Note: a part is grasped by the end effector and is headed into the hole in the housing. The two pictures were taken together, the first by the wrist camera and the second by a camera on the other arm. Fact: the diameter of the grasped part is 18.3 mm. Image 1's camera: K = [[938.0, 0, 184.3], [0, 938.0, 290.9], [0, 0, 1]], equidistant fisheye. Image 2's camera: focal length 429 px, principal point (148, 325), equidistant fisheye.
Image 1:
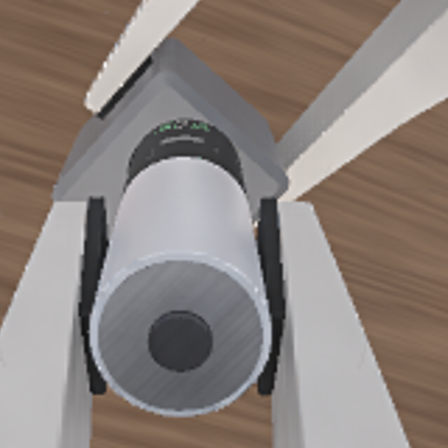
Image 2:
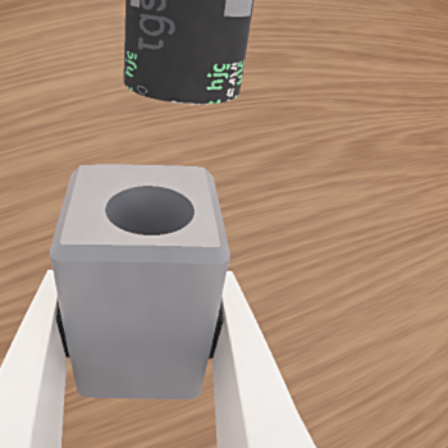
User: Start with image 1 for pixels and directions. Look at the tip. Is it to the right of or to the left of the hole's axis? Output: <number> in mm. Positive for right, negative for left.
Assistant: +2
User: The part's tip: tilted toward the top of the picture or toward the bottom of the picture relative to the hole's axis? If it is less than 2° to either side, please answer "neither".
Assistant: neither
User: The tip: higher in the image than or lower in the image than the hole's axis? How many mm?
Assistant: 9 mm higher
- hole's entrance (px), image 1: (175, 173)
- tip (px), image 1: (185, 173)
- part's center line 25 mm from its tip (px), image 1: (184, 218)
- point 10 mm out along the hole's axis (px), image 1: (174, 188)
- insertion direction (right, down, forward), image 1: [0.00, -0.39, 0.92]
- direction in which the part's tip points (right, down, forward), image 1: [0.01, -0.37, 0.93]
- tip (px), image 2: (181, 85)
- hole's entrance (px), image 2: (149, 208)
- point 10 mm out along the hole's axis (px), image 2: (151, 167)
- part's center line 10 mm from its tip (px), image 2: (187, 26)
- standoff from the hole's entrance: 30 mm
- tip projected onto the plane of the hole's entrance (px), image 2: (172, 231)
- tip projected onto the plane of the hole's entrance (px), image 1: (185, 131)
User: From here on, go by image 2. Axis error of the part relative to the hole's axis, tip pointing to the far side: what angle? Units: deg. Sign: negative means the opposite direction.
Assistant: +1
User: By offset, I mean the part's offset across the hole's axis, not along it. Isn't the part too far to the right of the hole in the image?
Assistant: Yes
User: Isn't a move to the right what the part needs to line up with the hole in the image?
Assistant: No
